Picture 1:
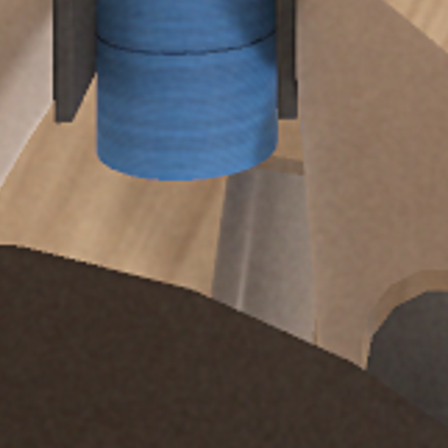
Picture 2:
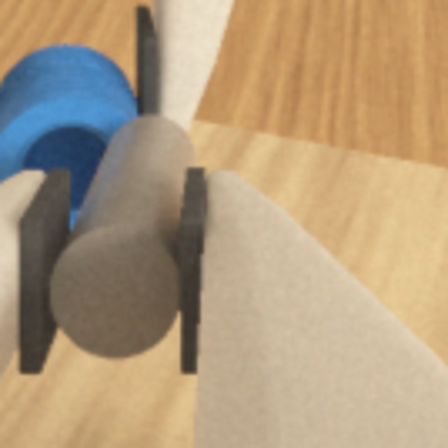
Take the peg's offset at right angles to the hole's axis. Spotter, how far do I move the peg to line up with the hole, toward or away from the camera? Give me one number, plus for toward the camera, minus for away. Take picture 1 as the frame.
-3.0 mm
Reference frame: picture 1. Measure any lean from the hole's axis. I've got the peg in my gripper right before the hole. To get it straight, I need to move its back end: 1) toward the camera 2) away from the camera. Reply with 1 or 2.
2
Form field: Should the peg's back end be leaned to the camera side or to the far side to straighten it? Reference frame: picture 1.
The back end should be leaned 13° to the far side.
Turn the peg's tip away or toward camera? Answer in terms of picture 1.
toward
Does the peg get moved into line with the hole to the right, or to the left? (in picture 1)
left
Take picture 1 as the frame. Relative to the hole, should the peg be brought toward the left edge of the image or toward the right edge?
It should be brought toward the left edge.
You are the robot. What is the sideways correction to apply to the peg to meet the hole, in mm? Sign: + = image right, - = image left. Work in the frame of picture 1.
-12.6 mm
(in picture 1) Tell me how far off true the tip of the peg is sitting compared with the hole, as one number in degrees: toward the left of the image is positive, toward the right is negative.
-9°
